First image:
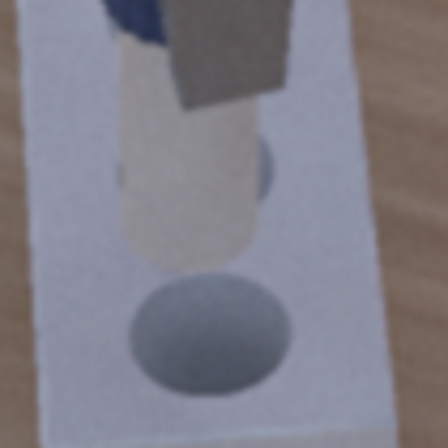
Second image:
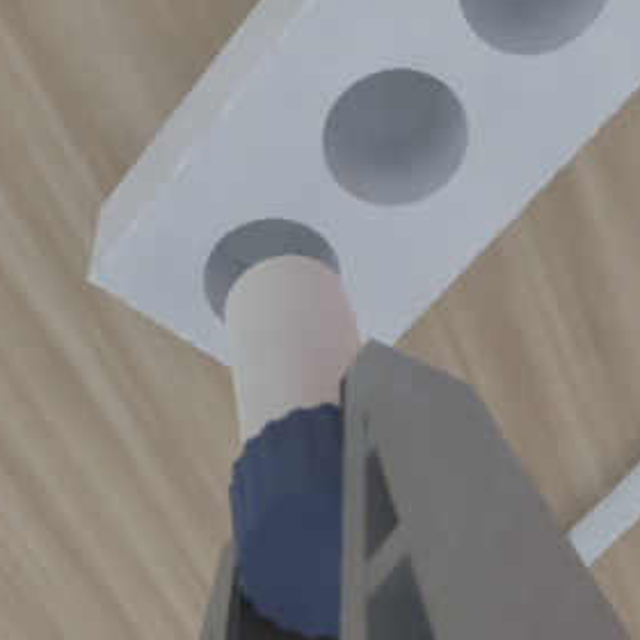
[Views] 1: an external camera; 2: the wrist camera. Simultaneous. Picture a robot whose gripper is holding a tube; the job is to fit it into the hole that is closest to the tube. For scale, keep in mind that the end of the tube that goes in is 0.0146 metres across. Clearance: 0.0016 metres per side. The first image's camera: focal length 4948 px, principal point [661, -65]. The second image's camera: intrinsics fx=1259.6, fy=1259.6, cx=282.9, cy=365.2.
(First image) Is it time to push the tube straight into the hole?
Not yet. Tilt the tube's tail end 3° toward the camera, pivoting on its leading end. Shift the tube 1.5 mm right and 3.8 mm toward the camera. Then slide it straight in.
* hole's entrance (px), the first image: [210, 334]
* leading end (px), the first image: [190, 228]
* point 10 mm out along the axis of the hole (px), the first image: [207, 274]
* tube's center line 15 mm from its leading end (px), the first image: [189, 127]
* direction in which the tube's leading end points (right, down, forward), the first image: [-0.06, 0.74, 0.67]
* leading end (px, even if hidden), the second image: [286, 307]
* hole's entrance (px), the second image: [272, 280]
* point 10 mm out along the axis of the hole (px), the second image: [275, 320]
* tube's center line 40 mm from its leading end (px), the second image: [332, 518]
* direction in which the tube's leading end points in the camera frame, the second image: [-0.10, -0.52, 0.85]
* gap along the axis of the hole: 13.4 mm
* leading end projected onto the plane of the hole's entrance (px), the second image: [282, 253]
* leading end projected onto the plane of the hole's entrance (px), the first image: [195, 308]

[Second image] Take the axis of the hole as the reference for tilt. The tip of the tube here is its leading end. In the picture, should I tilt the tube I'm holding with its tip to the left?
No

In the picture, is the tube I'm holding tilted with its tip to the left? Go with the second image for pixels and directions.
Yes

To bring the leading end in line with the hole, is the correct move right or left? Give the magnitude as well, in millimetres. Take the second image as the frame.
left, 1.5 mm

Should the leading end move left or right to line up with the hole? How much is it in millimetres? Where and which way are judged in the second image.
left, 1.5 mm
